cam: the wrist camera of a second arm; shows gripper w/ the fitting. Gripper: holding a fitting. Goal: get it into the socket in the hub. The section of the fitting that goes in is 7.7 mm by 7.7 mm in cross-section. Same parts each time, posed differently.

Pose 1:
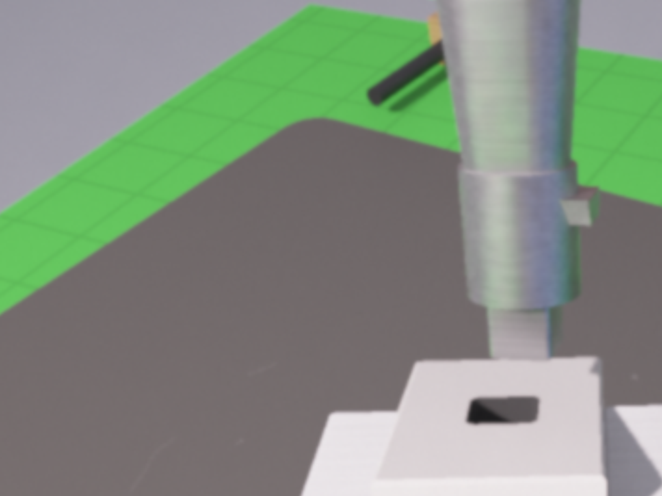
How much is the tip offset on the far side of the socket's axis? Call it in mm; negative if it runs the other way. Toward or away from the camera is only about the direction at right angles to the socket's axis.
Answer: 0
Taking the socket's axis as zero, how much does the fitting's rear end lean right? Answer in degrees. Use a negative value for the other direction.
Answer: 0
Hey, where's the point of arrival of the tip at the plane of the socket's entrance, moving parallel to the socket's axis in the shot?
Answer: (530,410)

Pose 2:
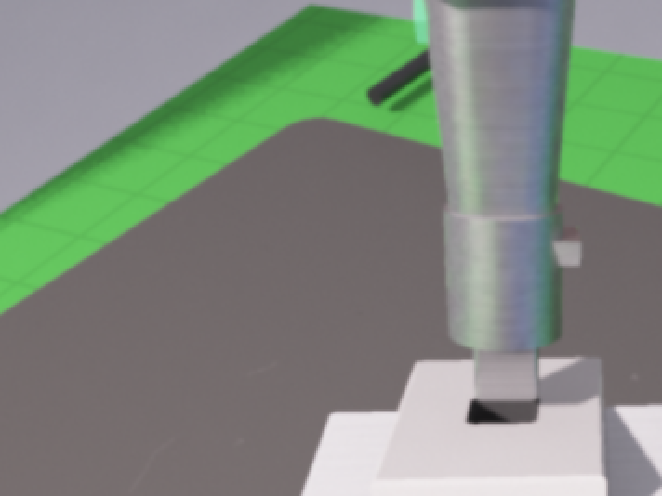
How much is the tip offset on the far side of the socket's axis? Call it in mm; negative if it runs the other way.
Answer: -2
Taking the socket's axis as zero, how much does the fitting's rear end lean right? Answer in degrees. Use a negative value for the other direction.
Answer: 2
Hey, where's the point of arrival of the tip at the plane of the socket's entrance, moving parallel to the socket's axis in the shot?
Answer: (508,416)

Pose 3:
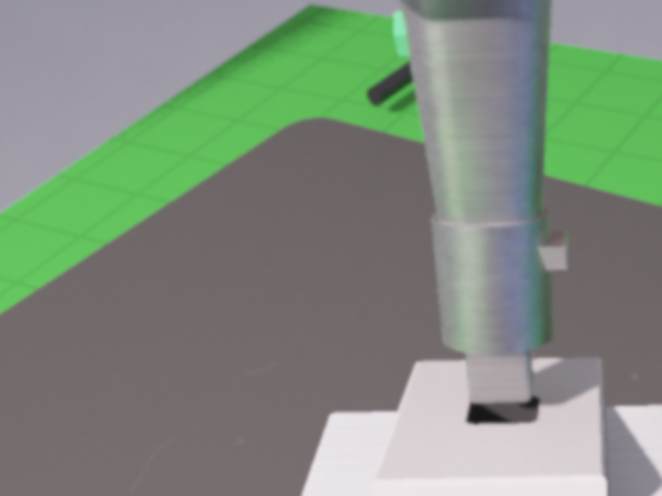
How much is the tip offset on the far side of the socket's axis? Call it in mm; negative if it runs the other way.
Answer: 0
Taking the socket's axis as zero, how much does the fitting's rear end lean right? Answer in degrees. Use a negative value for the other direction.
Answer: 0
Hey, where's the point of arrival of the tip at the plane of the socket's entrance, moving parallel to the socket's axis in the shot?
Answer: (503,409)
